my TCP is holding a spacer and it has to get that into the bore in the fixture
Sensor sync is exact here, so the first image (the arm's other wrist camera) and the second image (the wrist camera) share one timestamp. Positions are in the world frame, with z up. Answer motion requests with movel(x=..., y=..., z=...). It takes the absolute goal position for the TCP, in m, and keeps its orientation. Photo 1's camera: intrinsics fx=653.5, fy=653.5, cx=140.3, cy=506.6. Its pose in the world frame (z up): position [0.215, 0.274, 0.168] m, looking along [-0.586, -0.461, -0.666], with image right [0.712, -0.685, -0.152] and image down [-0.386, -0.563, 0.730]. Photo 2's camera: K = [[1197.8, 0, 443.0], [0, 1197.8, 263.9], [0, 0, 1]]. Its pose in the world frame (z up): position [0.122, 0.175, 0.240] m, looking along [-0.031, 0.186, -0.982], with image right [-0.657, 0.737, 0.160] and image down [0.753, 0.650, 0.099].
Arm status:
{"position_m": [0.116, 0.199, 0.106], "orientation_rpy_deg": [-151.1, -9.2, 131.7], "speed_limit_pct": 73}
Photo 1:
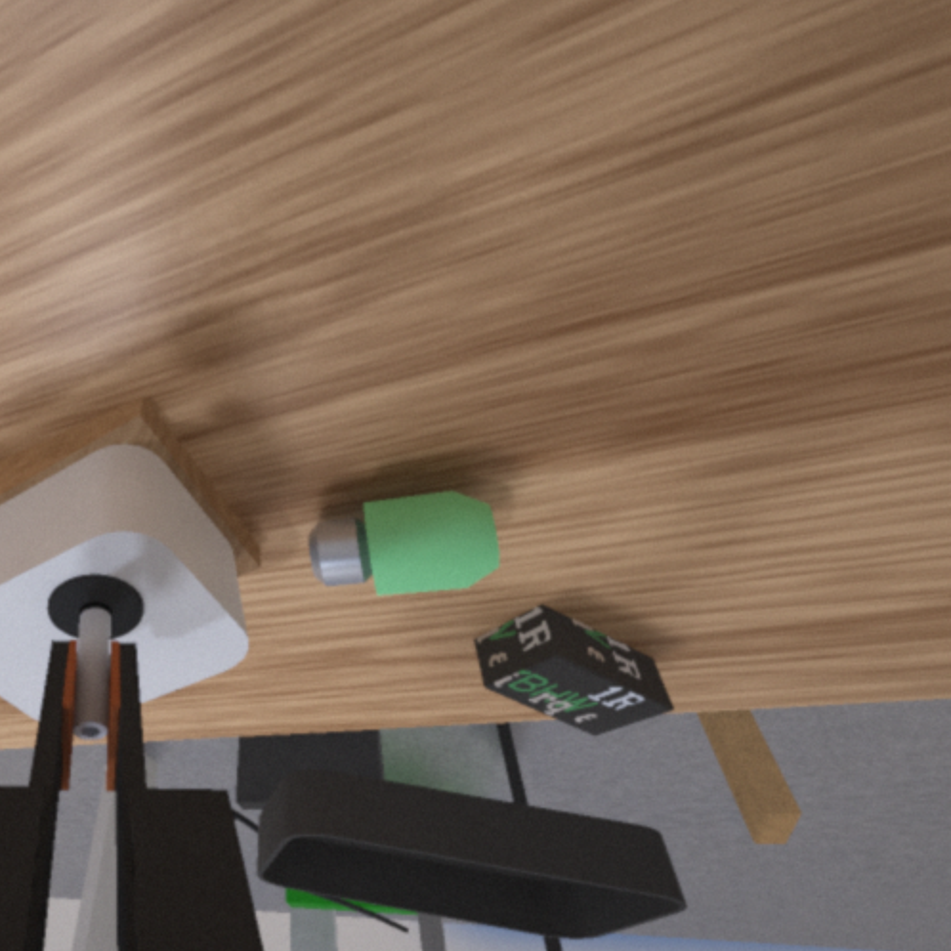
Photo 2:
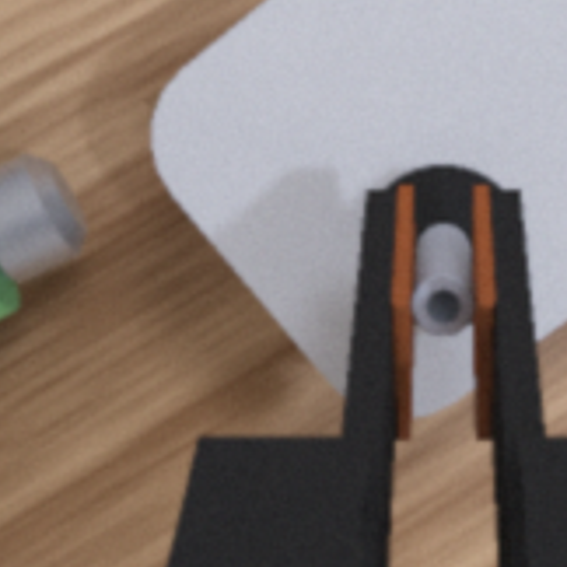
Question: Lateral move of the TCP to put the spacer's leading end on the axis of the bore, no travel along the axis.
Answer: movel(x=0.116, y=0.199, z=0.106)

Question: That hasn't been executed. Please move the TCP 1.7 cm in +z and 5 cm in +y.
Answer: movel(x=0.116, y=0.249, z=0.123)
